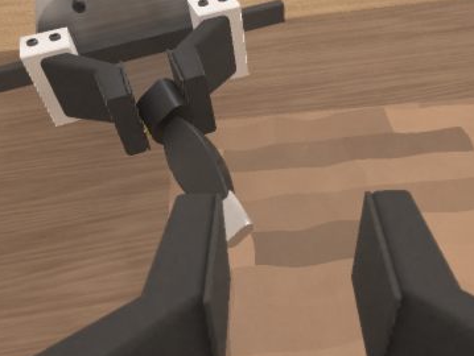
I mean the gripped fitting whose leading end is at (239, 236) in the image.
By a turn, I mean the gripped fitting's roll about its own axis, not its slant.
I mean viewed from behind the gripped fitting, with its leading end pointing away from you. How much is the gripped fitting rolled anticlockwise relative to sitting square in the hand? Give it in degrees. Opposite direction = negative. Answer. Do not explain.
-31
